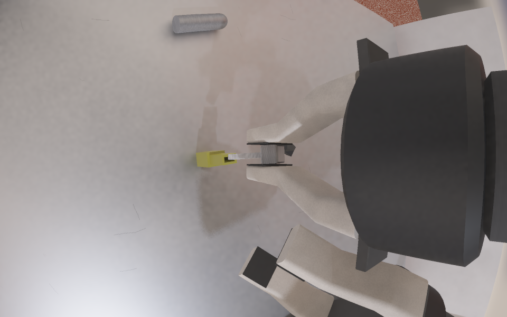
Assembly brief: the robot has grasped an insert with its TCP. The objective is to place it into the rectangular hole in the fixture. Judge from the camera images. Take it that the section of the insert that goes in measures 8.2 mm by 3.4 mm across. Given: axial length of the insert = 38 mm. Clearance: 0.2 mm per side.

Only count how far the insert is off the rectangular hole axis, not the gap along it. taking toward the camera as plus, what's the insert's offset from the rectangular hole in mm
+2 mm
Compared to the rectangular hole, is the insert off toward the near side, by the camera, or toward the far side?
Toward the near side, 2 mm.
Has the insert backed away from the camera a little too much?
No
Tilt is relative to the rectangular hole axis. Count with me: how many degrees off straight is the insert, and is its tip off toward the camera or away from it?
21.8 degrees, toward the camera.
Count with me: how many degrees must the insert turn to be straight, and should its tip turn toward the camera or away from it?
21.8 degrees, away from the camera.
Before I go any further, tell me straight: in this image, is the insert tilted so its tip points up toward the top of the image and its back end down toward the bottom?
No
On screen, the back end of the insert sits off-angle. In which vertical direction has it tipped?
Up
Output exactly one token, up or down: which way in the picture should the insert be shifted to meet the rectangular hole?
down
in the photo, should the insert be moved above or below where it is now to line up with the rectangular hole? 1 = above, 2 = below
2
